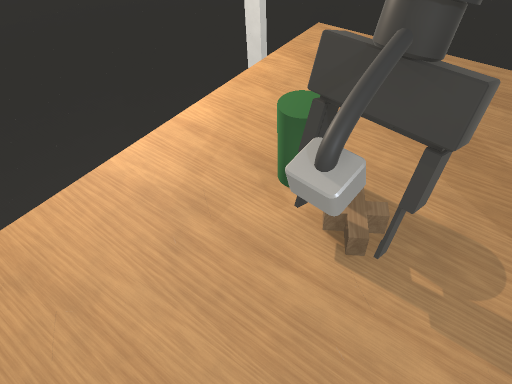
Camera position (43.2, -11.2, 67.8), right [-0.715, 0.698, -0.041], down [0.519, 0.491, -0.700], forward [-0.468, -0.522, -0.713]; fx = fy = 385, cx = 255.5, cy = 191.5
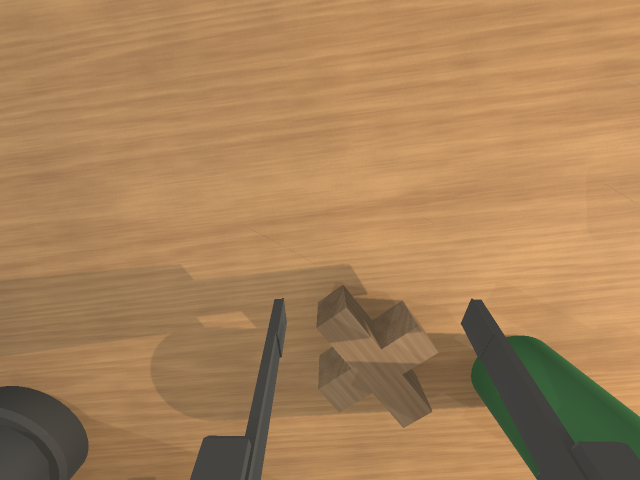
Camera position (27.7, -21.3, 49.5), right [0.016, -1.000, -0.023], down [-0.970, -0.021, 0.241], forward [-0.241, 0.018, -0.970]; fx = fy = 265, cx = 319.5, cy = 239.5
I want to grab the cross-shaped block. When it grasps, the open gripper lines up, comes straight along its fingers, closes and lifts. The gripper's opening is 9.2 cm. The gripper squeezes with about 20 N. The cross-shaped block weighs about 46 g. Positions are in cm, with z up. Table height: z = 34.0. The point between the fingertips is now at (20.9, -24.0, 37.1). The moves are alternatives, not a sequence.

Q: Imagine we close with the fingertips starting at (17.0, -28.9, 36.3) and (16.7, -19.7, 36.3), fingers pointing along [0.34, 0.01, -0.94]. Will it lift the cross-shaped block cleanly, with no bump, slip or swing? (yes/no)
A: yes

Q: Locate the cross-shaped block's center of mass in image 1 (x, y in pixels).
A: (354, 216)

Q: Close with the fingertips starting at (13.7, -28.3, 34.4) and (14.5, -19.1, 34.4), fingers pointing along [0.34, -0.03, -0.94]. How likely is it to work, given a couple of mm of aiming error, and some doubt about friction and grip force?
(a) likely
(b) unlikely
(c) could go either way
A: c

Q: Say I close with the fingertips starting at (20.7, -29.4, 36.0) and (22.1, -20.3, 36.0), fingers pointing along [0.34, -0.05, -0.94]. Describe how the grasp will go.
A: It slips out as the fingers close.

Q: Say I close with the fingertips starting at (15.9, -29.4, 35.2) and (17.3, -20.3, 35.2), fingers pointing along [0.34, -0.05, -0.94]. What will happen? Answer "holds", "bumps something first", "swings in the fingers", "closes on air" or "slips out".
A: holds

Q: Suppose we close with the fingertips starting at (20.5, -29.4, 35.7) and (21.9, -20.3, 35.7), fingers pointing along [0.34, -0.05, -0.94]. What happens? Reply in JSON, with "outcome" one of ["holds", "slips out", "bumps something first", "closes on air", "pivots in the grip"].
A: {"outcome": "slips out"}

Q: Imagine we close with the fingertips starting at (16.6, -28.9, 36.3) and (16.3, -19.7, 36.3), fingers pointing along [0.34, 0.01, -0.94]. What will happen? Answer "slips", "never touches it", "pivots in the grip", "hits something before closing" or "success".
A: success

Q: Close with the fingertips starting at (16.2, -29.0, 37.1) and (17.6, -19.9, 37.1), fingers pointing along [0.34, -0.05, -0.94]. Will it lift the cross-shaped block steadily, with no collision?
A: No
